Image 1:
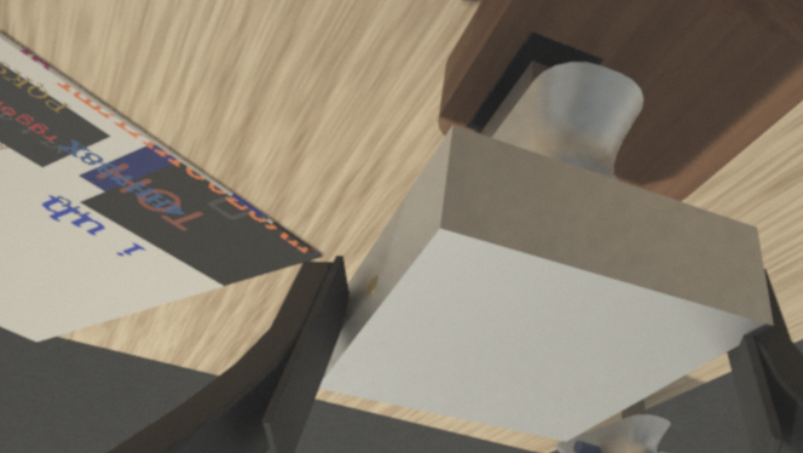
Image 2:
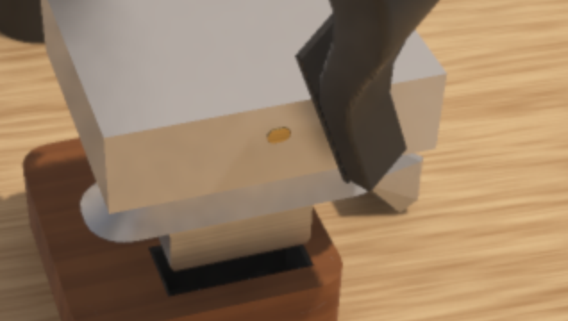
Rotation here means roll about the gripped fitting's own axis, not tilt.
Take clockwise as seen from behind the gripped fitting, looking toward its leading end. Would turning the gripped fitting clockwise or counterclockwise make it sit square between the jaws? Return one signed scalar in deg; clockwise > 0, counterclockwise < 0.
-29
